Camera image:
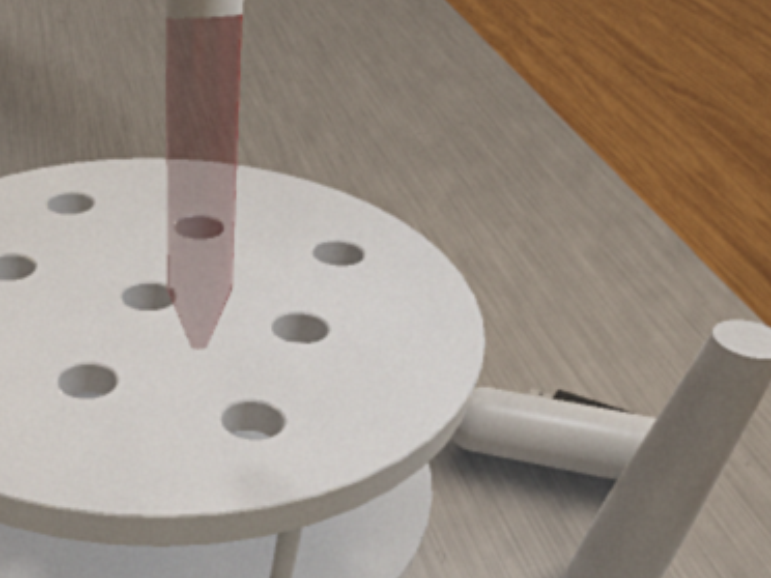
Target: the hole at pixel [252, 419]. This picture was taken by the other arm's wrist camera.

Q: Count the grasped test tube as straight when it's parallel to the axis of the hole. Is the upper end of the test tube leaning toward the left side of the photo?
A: Yes
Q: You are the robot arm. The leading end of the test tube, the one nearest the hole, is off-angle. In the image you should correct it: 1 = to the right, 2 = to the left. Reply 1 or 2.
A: 2
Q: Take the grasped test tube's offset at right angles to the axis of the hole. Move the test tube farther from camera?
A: Yes
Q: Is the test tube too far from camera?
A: No
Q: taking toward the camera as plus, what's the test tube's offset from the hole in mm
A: +6 mm
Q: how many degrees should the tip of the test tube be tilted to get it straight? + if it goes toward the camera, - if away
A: -13°
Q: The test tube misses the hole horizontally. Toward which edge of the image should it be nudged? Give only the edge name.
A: right
